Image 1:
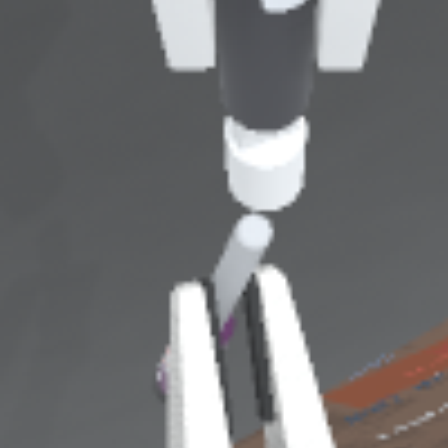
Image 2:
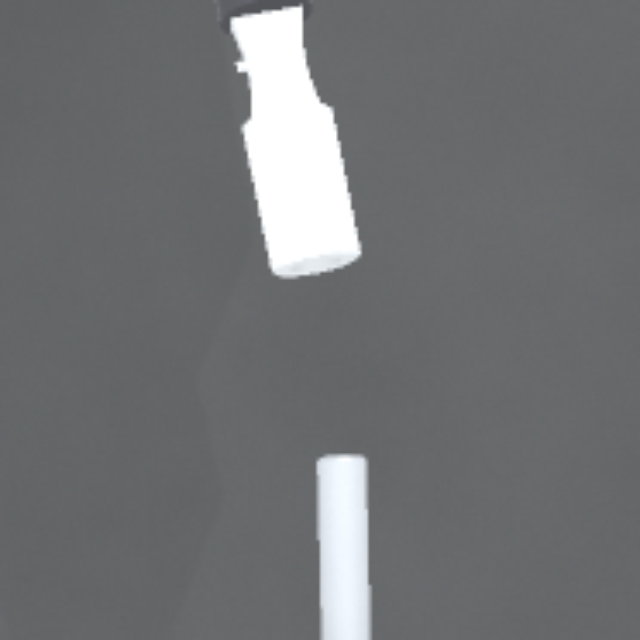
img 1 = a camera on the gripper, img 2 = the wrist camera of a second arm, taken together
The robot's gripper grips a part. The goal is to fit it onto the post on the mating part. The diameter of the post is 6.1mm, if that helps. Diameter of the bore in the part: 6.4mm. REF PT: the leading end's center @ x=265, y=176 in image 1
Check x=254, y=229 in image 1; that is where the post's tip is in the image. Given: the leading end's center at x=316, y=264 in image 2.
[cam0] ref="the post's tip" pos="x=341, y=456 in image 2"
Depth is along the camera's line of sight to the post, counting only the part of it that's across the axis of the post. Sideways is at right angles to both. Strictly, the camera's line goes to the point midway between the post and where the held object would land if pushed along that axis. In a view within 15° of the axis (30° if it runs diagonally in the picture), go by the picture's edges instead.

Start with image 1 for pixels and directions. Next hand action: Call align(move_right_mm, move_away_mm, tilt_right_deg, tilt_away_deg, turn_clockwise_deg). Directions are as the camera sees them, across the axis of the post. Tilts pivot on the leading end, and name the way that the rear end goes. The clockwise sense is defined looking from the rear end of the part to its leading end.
align(2.2, 1.3, 9, 5, 0)
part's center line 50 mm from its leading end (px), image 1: x=265, y=22
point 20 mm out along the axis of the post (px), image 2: x=337, y=294
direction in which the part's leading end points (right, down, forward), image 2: [0.20, 0.98, 0.04]
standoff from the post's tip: 23.7 mm
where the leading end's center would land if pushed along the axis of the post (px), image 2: x=321, y=457
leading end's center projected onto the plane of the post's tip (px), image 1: x=239, y=230
